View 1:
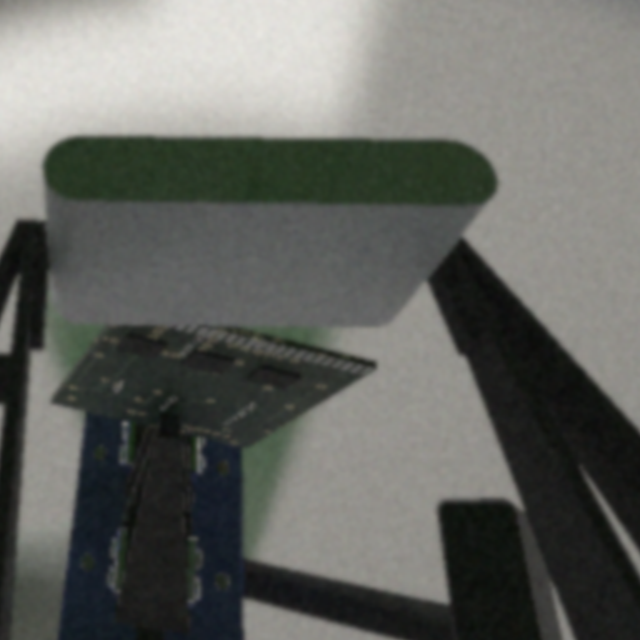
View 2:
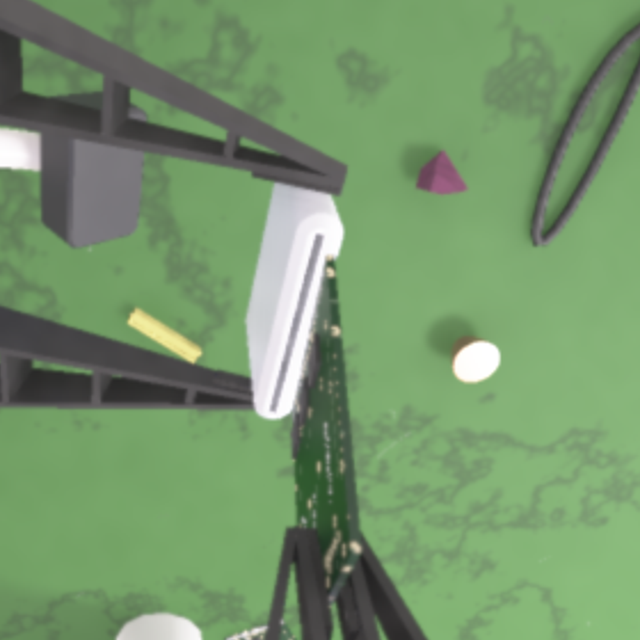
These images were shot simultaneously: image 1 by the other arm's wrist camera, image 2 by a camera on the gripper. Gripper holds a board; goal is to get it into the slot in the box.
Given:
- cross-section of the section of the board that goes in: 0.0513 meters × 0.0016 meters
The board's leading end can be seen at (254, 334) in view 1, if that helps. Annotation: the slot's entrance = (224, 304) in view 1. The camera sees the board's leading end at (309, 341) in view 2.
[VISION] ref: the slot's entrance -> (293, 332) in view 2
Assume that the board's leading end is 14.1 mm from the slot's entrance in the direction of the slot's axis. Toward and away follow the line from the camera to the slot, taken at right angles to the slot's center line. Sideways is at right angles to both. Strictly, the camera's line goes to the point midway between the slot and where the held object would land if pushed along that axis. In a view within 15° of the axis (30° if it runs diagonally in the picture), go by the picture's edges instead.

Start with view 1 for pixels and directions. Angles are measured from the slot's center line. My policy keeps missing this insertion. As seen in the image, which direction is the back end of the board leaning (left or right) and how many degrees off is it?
Left, 13.5 degrees
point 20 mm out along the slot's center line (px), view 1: (209, 346)
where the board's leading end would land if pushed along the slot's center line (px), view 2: (302, 305)
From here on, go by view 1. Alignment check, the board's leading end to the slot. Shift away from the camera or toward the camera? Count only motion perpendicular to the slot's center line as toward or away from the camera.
toward
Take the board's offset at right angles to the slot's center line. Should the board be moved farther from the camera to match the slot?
No
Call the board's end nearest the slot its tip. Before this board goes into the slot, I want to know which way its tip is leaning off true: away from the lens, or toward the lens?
Away from the lens
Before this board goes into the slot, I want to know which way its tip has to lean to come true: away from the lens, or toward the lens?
Toward the lens
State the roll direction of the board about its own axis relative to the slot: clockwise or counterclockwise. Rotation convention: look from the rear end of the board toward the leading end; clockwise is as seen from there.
counterclockwise
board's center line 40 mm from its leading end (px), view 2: (320, 509)
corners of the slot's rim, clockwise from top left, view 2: (315, 233), (325, 234), (276, 413), (268, 412)
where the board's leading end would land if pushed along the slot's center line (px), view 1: (268, 303)
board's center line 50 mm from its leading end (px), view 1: (162, 413)
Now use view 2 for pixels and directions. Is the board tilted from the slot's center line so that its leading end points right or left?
right
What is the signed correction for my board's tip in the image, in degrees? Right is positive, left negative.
-6.5°
